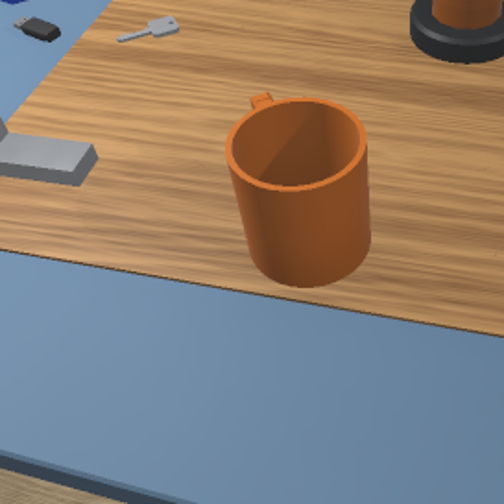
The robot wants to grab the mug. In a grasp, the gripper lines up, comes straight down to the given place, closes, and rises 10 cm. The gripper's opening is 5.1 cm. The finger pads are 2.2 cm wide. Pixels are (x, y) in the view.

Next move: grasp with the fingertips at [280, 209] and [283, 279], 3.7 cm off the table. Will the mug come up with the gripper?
Yes.
